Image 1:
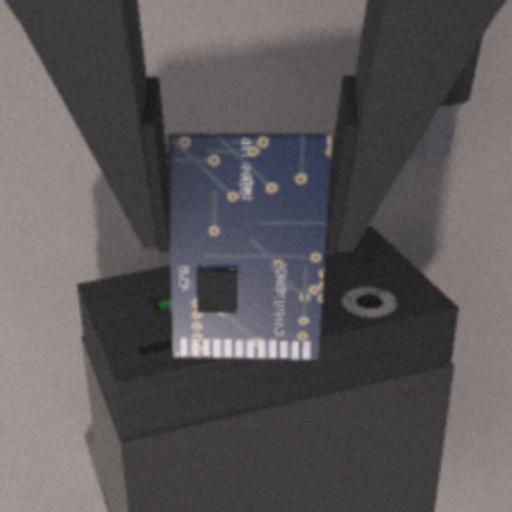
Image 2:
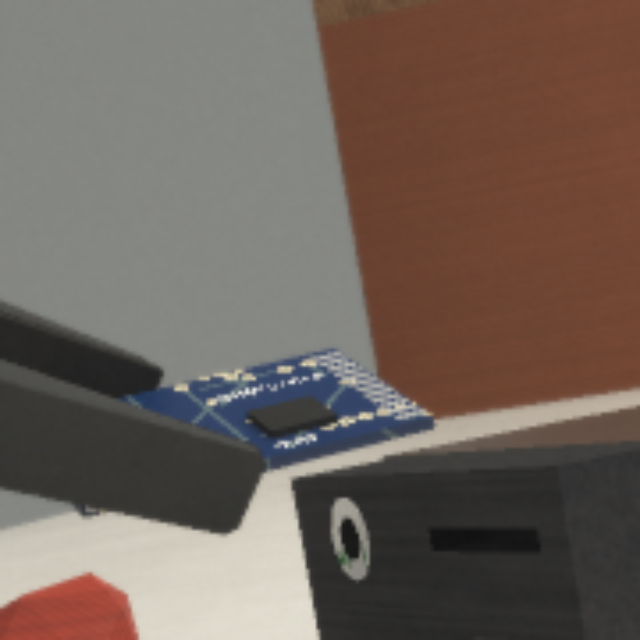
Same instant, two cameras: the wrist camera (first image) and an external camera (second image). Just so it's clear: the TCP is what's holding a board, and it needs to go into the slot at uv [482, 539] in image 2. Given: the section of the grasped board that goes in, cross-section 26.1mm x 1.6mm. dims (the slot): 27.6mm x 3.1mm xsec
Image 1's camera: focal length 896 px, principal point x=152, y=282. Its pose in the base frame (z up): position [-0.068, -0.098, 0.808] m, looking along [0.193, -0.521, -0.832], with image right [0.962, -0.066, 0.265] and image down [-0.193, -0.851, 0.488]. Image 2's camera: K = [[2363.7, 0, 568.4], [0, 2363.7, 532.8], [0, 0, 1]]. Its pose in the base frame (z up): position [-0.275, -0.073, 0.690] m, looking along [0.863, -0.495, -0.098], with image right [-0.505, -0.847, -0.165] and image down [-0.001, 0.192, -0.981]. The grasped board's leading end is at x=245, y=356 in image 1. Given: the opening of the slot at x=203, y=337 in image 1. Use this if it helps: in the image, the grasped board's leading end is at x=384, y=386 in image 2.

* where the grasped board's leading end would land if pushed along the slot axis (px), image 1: x=245, y=393
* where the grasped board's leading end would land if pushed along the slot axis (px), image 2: x=447, y=375
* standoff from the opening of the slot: 8.6 mm
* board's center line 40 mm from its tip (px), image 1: x=248, y=147

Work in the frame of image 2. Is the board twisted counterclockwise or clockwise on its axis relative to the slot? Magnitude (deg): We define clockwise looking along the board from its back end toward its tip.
clockwise, 21°

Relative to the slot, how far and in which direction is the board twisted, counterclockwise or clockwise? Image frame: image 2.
It's twisted 21° clockwise.
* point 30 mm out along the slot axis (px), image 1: x=197, y=207

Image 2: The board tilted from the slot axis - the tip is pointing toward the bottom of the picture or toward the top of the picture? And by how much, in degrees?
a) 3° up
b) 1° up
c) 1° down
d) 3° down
a

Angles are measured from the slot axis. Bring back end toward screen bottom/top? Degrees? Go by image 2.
Toward screen top, 3°
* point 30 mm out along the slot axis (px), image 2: x=254, y=590
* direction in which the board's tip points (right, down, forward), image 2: [0.86, -0.25, 0.45]
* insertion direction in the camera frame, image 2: [0.85, -0.19, 0.50]
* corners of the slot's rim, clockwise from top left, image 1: x=136, y=347, x=263, y=320, x=269, y=327, x=140, y=355
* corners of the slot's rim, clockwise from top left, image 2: x=428, y=527, x=537, y=527, x=541, y=553, x=432, y=551

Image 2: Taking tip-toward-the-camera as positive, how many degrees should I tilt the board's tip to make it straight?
-3 degrees
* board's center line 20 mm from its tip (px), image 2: x=227, y=424
